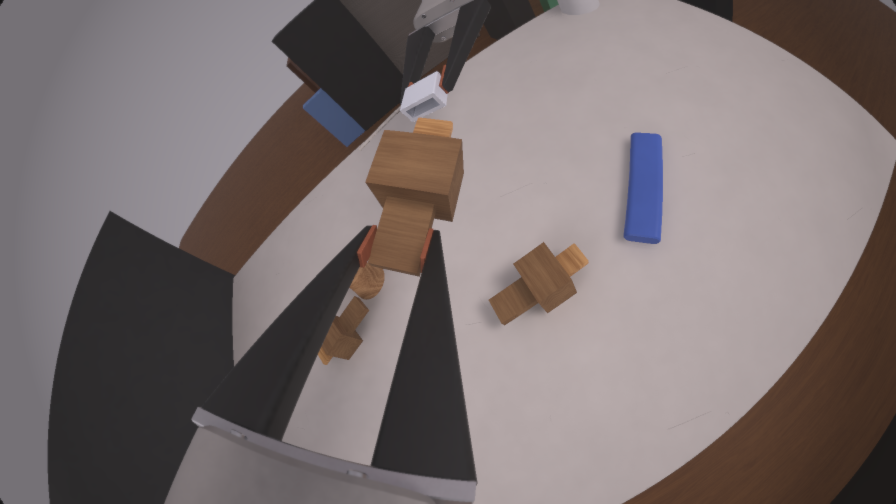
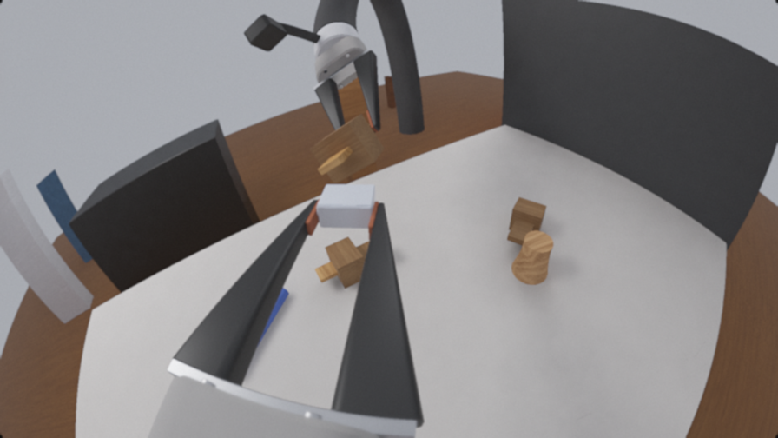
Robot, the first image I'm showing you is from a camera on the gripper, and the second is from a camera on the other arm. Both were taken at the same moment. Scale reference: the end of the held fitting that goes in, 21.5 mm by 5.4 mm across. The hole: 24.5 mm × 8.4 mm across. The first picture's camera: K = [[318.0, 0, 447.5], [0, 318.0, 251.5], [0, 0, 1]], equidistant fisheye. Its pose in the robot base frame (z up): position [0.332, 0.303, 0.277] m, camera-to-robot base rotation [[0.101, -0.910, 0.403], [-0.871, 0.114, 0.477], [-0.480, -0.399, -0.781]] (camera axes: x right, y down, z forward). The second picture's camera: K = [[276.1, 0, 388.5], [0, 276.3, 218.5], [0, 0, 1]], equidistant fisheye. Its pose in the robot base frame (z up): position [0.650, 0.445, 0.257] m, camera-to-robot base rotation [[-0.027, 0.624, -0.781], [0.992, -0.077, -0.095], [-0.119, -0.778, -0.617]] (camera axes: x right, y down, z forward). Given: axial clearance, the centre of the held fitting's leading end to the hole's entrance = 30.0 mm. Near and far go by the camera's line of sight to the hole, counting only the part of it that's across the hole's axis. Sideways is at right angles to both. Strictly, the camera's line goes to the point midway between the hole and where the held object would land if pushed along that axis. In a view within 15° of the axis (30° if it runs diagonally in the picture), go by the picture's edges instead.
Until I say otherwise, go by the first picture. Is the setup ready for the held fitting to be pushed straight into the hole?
No. Swing the held fitting's tail end 6.8° right and 8.9° towards the camera, pivoting on its leading end. Roll it 32.8° counterclockwise, as seen from its tail end. Move the held fitting 10.0 mm left and 18.6 mm away from the camera. Then push it straight in.
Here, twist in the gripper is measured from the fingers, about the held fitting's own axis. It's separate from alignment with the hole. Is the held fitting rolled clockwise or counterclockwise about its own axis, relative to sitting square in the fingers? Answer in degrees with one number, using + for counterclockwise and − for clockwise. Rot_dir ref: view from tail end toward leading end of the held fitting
0.3
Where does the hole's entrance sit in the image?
(422, 108)
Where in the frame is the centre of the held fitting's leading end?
(435, 121)
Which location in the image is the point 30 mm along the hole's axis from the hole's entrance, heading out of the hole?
(416, 138)
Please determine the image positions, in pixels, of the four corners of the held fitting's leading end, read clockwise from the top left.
(419, 117), (452, 121), (452, 126), (420, 122)
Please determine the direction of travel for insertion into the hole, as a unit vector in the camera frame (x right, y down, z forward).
[0.08, -0.93, 0.37]
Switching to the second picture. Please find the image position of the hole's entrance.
(351, 194)
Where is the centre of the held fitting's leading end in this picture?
(329, 166)
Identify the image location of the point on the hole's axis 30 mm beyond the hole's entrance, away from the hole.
(357, 173)
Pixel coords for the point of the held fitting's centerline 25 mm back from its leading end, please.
(341, 154)
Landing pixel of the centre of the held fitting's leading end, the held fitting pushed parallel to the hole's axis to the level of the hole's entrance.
(319, 186)
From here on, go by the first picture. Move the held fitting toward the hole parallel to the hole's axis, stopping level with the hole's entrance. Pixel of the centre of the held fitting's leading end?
(440, 90)
